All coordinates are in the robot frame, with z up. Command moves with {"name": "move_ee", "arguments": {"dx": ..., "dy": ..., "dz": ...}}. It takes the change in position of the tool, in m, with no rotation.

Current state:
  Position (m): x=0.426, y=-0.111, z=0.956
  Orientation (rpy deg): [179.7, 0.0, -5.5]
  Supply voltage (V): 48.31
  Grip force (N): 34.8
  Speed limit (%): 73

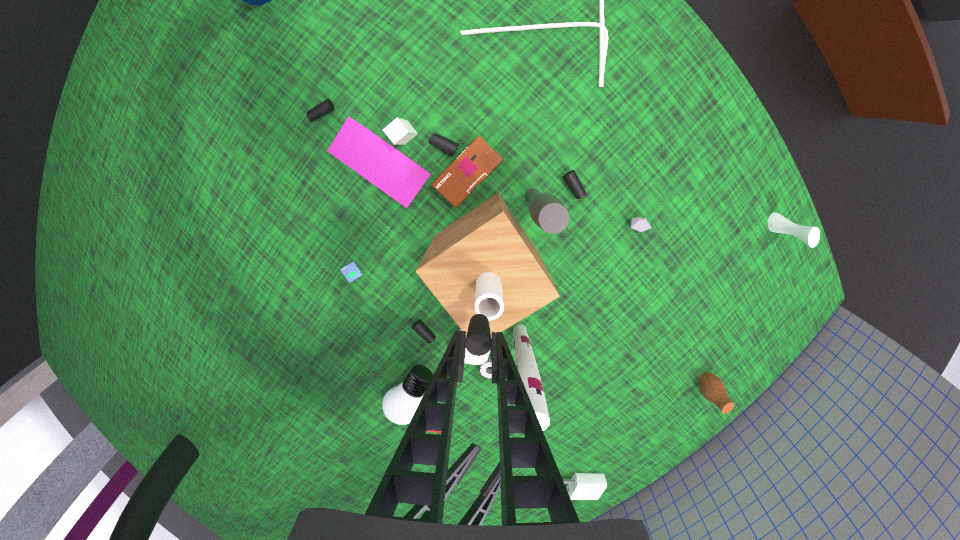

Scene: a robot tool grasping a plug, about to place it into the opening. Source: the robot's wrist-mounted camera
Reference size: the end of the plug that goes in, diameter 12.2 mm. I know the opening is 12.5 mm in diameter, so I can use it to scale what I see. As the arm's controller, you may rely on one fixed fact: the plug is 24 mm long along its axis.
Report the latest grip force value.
34.8 N

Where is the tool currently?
x=0.426, y=-0.111, z=0.956

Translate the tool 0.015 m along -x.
{"name": "move_ee", "arguments": {"dx": -0.015, "dy": 0.000, "dz": 0.000}}
